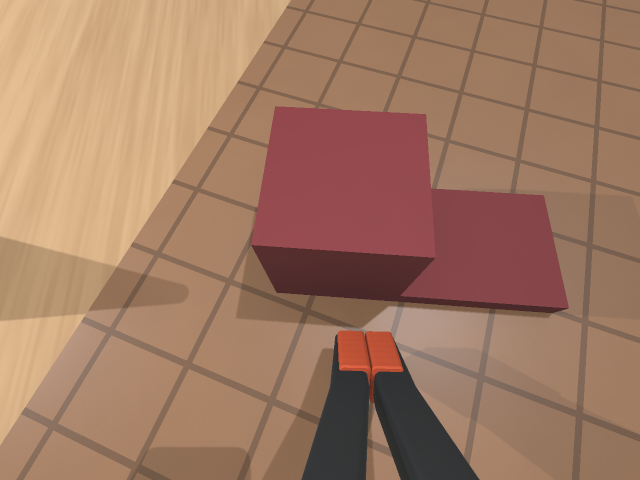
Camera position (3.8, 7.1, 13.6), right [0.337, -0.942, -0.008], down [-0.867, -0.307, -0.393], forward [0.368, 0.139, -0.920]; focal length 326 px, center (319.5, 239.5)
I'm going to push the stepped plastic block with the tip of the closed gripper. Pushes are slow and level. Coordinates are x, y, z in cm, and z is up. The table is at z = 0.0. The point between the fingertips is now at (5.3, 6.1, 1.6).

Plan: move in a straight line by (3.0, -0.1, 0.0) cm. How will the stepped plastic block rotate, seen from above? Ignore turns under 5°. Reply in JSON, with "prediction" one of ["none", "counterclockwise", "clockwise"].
{"prediction": "counterclockwise"}

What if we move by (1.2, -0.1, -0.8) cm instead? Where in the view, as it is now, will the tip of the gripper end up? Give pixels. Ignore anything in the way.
(372, 319)
